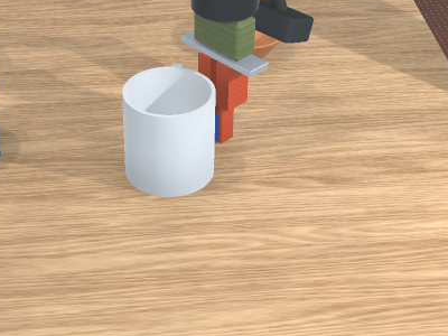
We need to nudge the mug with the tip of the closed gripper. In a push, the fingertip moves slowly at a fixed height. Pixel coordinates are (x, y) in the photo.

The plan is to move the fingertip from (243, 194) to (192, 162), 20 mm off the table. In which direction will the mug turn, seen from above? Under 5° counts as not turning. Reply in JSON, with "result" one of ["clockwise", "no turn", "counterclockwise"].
{"result": "no turn"}
